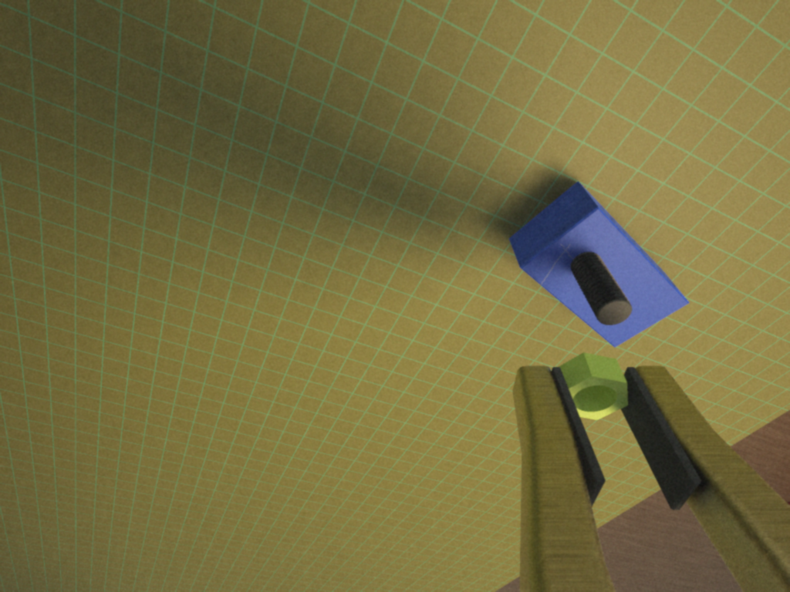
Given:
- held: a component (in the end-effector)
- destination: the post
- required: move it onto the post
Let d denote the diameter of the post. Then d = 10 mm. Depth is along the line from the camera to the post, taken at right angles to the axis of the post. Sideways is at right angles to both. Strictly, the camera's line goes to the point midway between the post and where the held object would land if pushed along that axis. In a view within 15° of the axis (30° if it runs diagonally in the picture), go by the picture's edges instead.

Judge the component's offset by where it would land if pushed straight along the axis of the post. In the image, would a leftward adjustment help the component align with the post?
No
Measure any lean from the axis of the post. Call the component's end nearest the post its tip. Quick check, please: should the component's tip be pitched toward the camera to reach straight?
Yes
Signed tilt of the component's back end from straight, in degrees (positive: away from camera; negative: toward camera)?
-2°
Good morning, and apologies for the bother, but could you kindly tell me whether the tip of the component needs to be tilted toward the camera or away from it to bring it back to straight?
Toward
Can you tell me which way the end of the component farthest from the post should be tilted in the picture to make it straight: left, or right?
Right
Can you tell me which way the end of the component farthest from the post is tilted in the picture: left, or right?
Left
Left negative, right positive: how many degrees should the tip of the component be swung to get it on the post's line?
-3°
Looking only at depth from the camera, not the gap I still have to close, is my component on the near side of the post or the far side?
It's on the far side.
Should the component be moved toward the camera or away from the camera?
toward the camera
